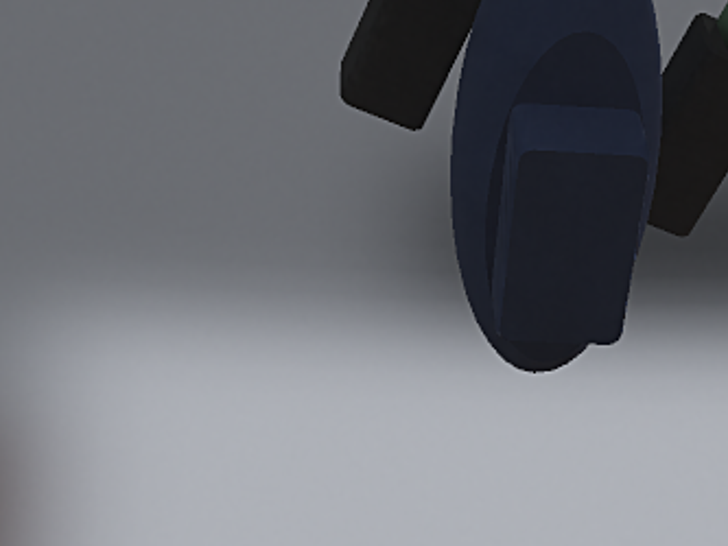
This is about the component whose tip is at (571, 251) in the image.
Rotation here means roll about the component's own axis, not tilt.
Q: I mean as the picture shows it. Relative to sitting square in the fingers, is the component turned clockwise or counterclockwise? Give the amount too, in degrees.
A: 20.2° counterclockwise
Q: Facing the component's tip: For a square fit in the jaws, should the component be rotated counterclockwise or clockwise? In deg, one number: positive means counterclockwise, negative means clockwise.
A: -20.2
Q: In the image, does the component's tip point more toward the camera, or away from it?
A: Toward
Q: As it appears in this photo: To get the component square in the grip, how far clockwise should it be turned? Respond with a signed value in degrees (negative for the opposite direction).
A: +20.2
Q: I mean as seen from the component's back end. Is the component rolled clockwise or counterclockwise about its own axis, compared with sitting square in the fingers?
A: Clockwise
